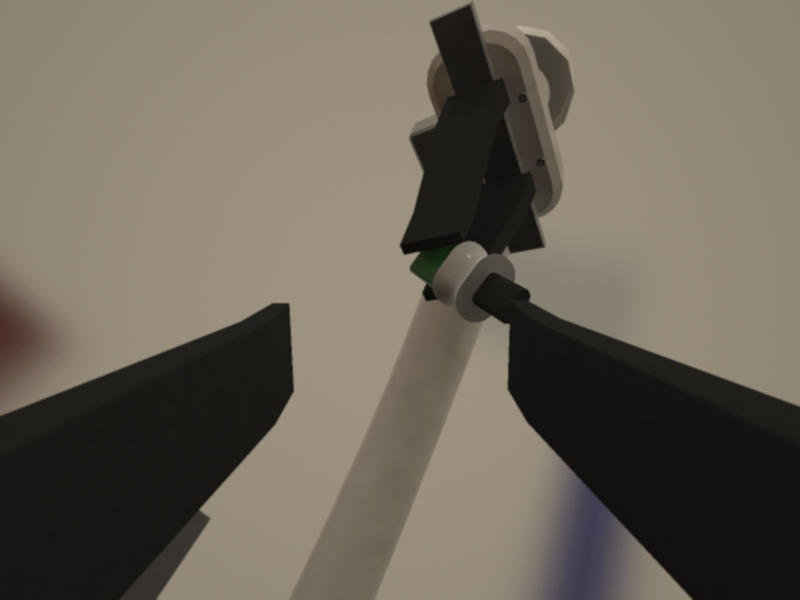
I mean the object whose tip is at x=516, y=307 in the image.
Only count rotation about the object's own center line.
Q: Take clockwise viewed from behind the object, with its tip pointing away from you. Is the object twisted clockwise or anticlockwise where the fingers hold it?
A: Clockwise
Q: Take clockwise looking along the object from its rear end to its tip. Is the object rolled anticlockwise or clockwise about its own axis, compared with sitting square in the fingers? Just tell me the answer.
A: Clockwise
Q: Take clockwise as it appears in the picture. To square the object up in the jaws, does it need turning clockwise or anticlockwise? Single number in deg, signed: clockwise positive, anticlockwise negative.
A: +24
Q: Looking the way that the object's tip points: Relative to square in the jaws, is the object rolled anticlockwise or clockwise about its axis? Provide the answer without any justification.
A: Clockwise
